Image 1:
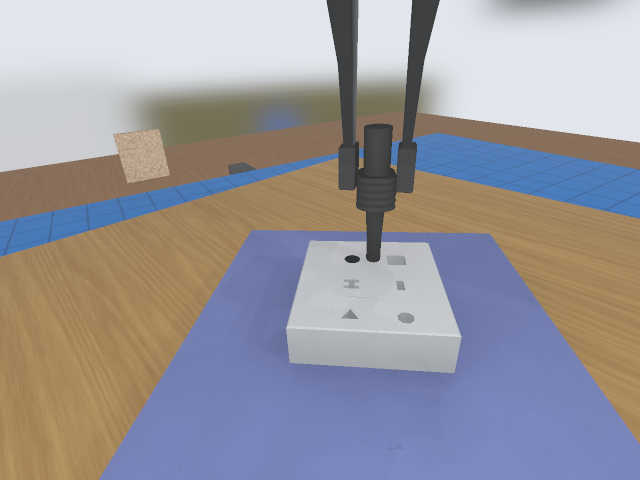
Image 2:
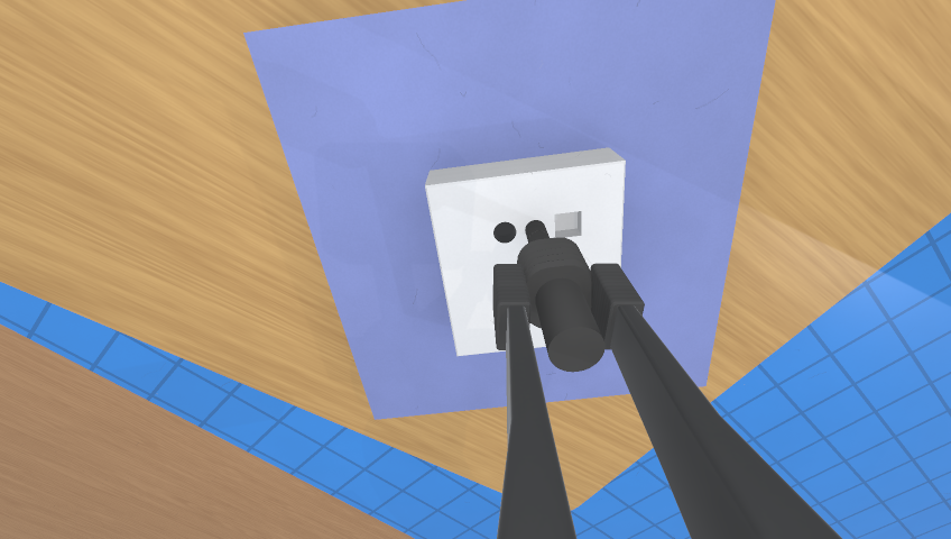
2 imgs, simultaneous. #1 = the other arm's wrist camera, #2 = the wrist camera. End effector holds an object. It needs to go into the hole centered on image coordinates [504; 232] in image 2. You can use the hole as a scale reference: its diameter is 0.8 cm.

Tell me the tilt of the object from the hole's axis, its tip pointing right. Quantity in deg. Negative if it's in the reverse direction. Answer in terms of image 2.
0
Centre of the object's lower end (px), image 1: [373, 258]
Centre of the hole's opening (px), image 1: [352, 259]
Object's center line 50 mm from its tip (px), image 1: [377, 161]
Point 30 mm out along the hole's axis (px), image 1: [352, 204]
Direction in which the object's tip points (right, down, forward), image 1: [0.04, 0.89, 0.46]
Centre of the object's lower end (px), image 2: [535, 229]
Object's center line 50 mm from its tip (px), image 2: [562, 309]
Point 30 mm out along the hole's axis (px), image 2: [512, 274]
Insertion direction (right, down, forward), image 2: [-0.01, -0.48, 0.88]
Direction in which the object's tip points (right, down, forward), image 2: [-0.01, -0.48, 0.88]
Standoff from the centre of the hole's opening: 0.4 mm
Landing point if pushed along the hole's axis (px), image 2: [535, 228]
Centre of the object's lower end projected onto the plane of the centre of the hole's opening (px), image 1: [373, 259]
